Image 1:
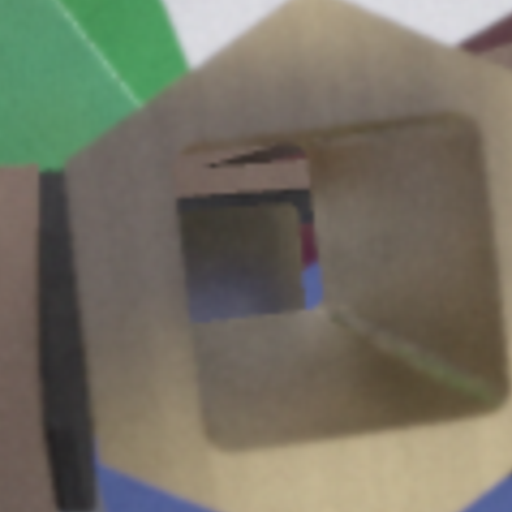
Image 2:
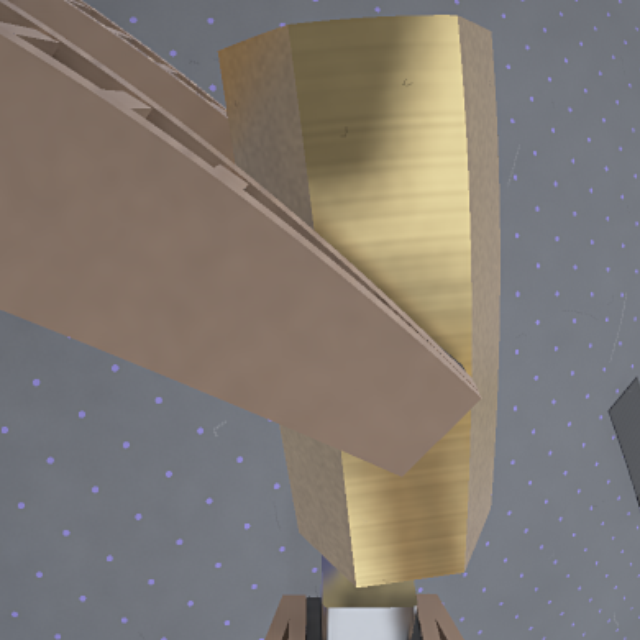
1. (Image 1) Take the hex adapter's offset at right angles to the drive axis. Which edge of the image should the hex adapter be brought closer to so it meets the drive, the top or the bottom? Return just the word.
bottom
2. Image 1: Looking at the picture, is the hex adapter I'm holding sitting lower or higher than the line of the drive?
higher
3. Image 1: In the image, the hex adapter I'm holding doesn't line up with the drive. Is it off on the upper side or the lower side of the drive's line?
upper
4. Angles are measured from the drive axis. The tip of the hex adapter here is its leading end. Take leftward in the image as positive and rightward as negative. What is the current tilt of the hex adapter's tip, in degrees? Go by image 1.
2°
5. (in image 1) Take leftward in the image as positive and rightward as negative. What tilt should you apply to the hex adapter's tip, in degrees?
-2°
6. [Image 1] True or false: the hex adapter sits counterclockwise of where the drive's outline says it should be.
True.
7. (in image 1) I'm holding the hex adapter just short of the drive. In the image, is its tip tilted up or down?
Up
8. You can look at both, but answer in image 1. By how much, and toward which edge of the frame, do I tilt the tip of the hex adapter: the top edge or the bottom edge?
7° toward the bottom edge
